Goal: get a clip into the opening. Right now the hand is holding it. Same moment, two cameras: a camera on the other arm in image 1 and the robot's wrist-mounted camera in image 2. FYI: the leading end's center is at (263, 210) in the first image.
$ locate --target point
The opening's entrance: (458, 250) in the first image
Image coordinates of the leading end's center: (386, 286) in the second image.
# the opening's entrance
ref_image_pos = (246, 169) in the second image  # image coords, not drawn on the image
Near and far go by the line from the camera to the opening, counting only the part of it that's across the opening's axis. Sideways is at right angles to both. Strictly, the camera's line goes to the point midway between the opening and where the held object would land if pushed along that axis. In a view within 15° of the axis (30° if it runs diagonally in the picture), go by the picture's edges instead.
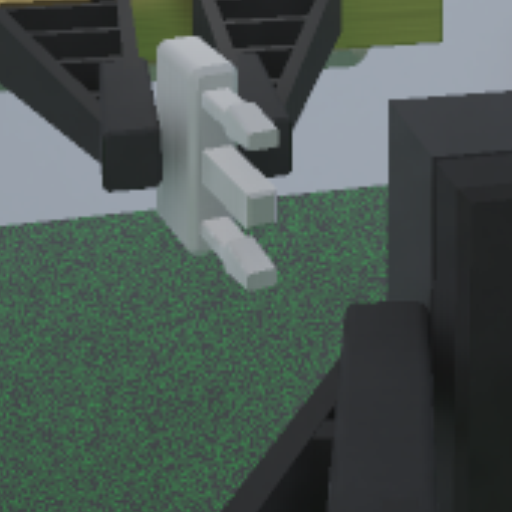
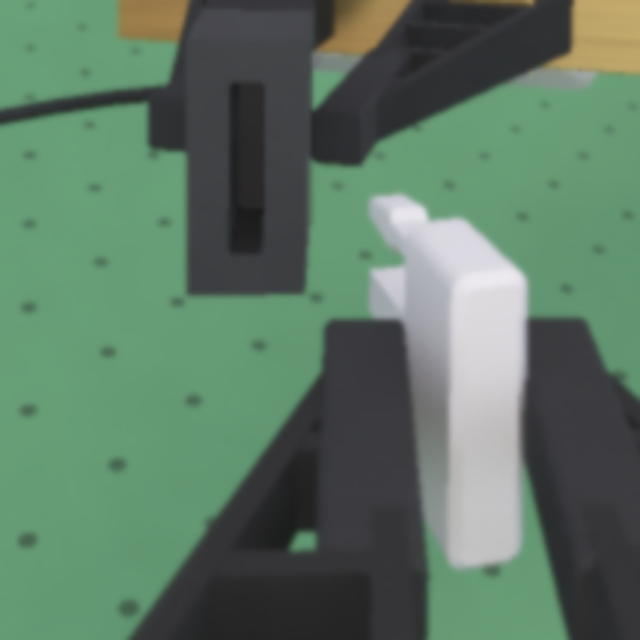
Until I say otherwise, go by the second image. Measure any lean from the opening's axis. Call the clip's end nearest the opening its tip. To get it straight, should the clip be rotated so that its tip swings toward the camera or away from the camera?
Toward the camera
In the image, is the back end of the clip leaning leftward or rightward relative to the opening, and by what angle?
Rightward, 14.4°
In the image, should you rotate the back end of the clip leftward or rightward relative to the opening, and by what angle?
Leftward, 14.4°
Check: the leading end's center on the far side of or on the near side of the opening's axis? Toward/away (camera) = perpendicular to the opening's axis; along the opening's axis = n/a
Far side
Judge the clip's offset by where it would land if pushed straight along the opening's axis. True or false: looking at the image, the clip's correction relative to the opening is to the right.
False
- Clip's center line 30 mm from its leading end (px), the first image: (184, 131)
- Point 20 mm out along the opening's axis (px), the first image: (412, 184)
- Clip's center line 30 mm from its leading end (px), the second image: (479, 410)
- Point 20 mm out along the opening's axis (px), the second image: (233, 227)
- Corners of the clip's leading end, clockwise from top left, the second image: (369, 197), (404, 194), (402, 374), (367, 379)
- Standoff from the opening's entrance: 27 mm
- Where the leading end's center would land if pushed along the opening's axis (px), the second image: (379, 199)
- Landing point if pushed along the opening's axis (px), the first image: (298, 306)
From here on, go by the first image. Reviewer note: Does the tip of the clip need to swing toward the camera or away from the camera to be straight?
The tip needs to swing 9.0° toward the camera.
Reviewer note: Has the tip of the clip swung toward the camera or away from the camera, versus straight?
The tip has swung 9.0° away from the camera.
